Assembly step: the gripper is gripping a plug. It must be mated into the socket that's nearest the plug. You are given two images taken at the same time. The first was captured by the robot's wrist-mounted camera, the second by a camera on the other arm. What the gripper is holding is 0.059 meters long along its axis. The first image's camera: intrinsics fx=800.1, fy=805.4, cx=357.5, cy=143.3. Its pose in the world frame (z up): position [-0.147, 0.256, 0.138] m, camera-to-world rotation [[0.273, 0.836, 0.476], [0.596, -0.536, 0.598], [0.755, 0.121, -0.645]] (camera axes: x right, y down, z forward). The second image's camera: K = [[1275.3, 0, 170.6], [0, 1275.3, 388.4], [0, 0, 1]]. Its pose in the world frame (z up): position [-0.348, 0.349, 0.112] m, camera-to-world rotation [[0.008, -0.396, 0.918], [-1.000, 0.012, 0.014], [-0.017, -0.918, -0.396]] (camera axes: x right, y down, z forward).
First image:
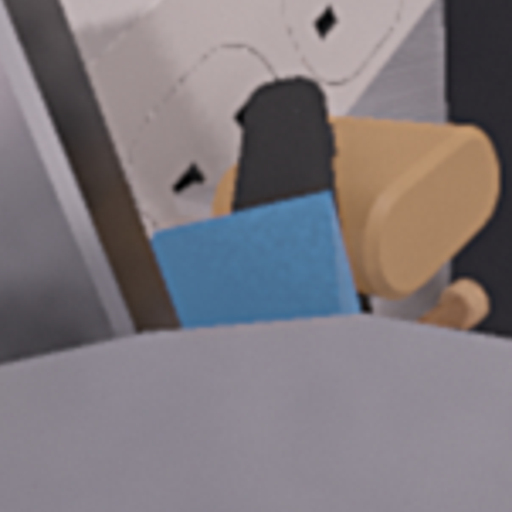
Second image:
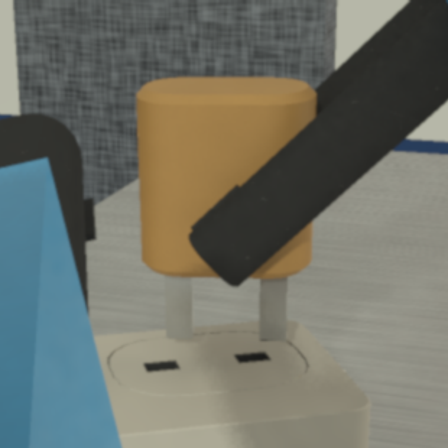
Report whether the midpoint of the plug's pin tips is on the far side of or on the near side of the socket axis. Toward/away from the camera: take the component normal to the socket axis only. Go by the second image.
far side
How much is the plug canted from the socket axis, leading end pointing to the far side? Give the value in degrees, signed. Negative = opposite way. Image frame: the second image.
2
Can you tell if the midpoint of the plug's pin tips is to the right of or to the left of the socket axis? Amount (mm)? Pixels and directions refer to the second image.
4.6 mm right
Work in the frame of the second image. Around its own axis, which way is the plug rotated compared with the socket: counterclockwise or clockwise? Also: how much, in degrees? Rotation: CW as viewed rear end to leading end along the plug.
19 degrees clockwise
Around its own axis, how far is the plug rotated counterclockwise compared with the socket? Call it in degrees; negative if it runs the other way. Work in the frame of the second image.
-19
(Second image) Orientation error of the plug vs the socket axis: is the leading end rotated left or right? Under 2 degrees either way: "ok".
ok
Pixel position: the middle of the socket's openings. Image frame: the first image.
[219, 147]
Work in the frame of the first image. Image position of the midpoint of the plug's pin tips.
[224, 173]
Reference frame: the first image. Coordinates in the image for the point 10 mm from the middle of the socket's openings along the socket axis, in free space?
[249, 153]
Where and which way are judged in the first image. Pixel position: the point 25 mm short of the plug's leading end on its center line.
[303, 187]
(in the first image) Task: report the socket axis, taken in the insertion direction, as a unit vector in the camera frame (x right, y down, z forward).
[-0.75, -0.12, 0.64]
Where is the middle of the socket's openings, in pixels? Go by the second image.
[207, 361]
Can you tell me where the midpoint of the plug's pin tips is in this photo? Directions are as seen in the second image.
[226, 337]
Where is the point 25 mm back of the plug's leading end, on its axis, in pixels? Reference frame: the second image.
[226, 236]
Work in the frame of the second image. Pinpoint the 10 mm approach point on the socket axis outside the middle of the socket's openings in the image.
[206, 321]
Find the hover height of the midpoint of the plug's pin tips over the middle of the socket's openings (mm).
4.8
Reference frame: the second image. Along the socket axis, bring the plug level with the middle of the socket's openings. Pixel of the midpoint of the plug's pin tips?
[226, 356]
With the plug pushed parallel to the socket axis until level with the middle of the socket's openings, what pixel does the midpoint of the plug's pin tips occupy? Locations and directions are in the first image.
[210, 170]
